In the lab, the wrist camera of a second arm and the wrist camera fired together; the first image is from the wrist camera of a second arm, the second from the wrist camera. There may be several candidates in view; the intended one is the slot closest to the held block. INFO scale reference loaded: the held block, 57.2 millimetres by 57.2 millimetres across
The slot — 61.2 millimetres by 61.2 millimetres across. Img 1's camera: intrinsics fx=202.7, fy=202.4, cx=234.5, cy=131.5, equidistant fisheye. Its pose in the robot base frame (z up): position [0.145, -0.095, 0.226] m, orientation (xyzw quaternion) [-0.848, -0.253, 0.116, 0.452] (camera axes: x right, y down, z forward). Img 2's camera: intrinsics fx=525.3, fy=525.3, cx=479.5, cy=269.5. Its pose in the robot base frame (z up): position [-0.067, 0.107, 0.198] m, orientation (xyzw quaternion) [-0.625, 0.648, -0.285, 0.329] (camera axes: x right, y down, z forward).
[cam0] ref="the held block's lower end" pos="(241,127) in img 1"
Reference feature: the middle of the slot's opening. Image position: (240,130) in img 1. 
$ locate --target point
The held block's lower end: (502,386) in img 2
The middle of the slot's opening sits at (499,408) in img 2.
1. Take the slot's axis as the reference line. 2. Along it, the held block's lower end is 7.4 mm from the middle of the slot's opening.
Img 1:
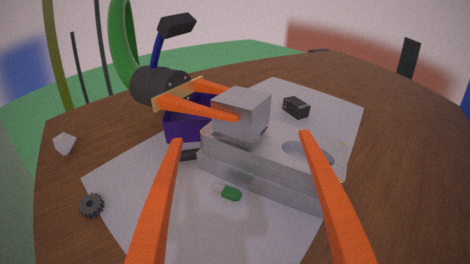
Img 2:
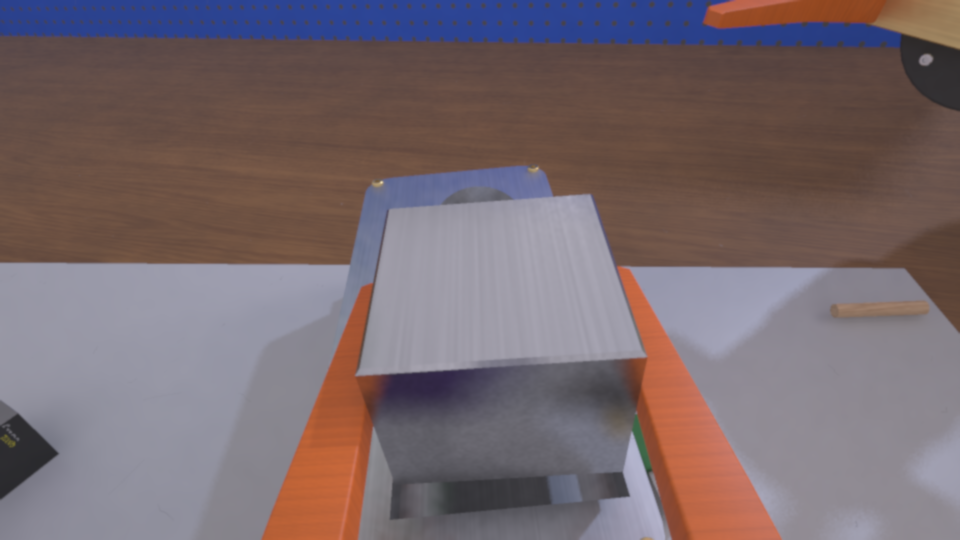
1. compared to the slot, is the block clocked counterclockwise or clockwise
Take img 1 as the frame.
clockwise
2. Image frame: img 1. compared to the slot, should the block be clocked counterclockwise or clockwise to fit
counterclockwise
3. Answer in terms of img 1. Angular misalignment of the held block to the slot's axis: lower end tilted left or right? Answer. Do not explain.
Right
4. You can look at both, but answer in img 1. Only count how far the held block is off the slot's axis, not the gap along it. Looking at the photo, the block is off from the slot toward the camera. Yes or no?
Yes
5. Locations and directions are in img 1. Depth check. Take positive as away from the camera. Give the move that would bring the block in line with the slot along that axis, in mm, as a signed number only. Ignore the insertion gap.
+2.2
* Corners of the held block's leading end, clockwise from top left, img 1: (213,130), (235,114), (268,123), (250,143)
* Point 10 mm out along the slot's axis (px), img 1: (241,124)
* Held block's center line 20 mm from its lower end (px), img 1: (241,114)
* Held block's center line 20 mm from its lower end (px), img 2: (498,341)
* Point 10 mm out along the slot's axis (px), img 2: (497,387)
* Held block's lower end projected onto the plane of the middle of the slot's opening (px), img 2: (503,402)
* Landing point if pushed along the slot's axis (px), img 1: (241,131)
